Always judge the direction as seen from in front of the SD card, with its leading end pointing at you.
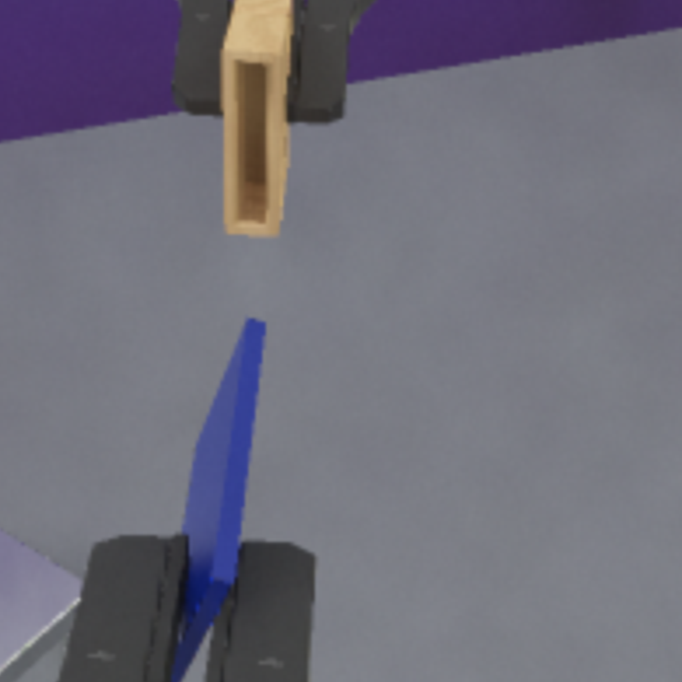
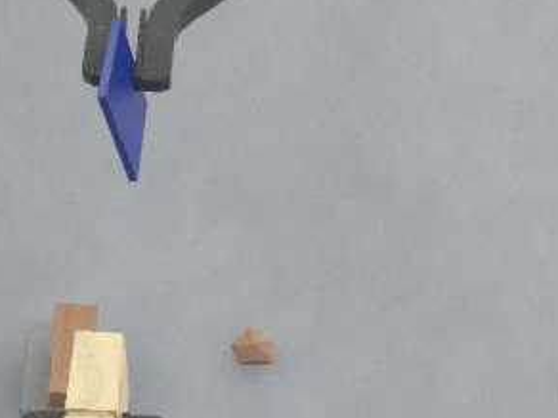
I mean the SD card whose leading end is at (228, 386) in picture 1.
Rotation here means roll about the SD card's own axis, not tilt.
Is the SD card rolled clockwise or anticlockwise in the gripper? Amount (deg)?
Anticlockwise, 16°
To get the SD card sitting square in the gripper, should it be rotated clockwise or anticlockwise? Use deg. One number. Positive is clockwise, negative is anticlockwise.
16
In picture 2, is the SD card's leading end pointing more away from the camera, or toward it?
Toward
